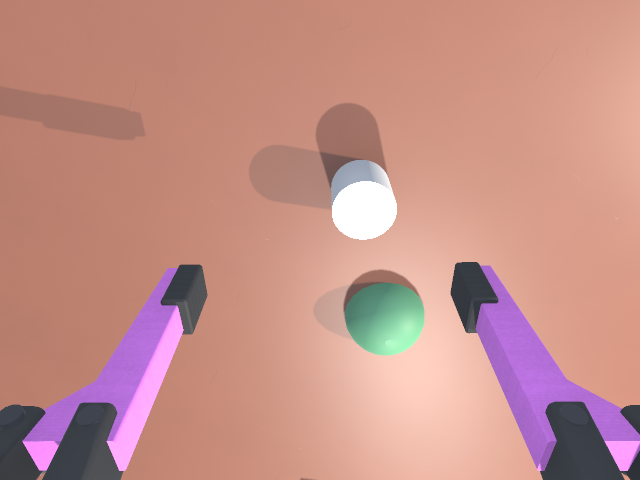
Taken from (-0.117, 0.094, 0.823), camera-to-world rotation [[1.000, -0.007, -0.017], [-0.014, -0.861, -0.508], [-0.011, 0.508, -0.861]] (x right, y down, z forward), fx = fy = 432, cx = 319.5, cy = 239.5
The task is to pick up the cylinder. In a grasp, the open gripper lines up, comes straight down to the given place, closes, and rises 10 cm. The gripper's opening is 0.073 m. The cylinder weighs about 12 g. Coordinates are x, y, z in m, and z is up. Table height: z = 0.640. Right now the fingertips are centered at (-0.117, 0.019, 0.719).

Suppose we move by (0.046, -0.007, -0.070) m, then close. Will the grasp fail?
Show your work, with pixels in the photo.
Open fingertips: (348, 200) and (514, 198)
Their height above the table: 0.010 m
Way in: a finger hits the cylinder at (347, 227).
Answer: Yes.

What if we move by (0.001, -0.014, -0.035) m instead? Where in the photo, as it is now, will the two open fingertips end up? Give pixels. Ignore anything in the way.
(236, 257) and (426, 255)

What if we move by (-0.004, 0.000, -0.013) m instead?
(204, 256) and (430, 254)
